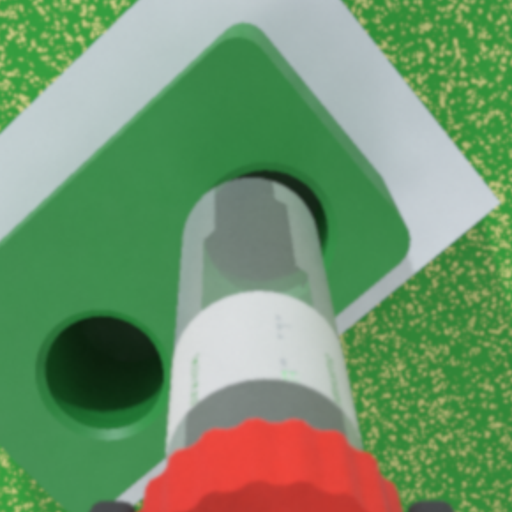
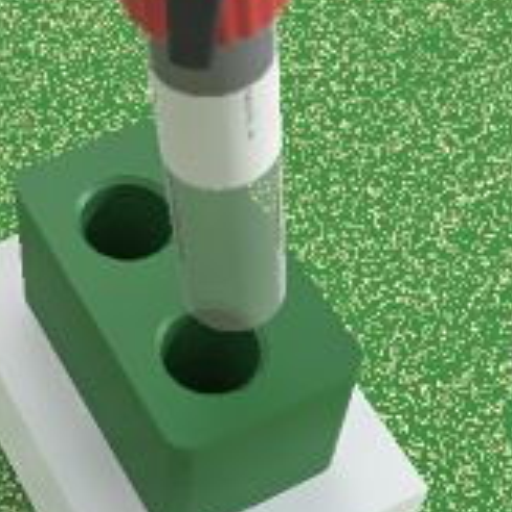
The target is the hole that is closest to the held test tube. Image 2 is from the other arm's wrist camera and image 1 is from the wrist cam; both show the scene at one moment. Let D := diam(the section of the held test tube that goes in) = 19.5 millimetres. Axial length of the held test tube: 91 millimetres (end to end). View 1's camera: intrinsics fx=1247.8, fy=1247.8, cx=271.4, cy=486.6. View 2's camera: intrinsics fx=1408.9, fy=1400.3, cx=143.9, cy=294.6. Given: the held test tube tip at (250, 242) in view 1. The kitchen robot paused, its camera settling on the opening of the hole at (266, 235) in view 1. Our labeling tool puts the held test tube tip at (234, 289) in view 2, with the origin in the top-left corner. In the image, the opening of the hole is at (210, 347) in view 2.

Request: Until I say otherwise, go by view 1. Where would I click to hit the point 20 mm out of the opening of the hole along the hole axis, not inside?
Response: (265, 263)
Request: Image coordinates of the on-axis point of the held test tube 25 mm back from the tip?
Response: (254, 306)
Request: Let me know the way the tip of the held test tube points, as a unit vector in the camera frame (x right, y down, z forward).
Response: [-0.04, -0.50, 0.87]
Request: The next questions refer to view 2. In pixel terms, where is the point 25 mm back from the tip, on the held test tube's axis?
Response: (227, 213)
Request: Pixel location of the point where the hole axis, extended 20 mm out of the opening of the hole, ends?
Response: (217, 293)
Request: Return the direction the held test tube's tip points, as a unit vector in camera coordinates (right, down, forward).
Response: [0.10, 0.53, 0.84]
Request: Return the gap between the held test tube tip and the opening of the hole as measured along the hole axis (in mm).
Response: 18.9 mm
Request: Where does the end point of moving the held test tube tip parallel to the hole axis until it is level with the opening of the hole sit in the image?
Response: (227, 341)
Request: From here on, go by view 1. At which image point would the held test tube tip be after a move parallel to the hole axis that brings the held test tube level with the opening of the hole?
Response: (252, 217)
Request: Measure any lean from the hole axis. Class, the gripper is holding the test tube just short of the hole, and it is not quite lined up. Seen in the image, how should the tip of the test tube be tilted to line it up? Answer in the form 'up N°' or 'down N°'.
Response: down 7°
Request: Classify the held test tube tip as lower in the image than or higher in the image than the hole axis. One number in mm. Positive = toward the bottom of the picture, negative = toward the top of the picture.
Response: -2.8
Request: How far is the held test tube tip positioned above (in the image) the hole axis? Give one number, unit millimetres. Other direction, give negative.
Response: 2.8
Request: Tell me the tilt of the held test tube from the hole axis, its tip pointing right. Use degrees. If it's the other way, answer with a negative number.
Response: -2
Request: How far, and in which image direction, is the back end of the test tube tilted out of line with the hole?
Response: 2° to the right
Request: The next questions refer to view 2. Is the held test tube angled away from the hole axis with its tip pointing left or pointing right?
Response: Right
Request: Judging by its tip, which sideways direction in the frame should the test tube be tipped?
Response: Left
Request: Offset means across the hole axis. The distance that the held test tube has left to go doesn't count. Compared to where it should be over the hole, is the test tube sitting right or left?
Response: right
